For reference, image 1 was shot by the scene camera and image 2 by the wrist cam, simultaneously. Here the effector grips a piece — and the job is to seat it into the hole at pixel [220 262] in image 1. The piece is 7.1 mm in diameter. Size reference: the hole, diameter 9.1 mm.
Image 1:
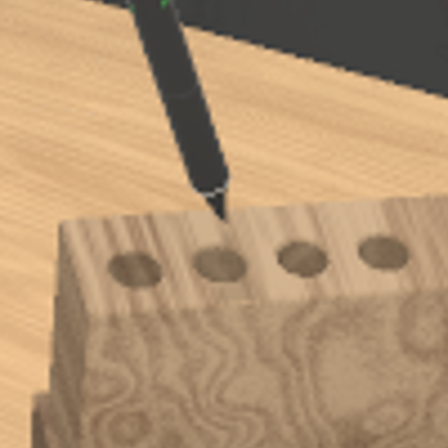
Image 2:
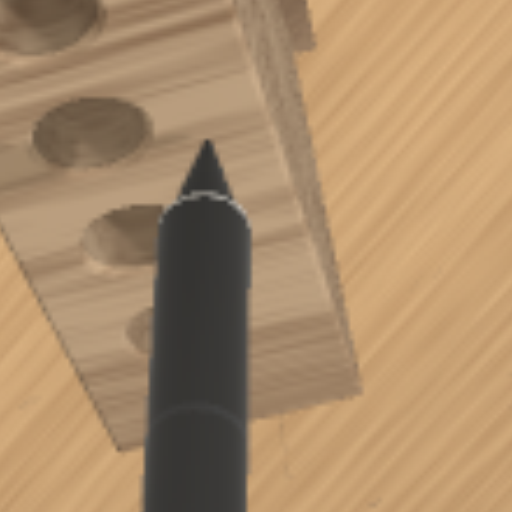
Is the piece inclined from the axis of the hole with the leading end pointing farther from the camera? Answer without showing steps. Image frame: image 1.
yes

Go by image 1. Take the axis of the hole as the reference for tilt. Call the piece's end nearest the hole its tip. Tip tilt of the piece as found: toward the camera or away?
As found, the tip is tilted 11° away from the camera.

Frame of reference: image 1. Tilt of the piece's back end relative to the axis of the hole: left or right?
left

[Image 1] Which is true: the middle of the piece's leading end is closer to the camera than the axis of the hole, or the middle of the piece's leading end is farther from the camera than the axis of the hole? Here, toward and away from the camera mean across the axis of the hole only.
farther
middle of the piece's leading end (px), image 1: [224, 222]
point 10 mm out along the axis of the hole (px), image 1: [225, 218]
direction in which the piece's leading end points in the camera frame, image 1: [0.13, 0.43, 0.89]
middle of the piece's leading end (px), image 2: [207, 143]
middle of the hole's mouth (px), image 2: [90, 138]
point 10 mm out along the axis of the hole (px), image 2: [105, 241]
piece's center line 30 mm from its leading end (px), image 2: [198, 386]
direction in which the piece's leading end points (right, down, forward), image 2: [0.04, -0.70, 0.72]
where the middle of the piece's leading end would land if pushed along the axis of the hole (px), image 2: [205, 130]
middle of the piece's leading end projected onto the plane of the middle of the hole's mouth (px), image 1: [224, 227]
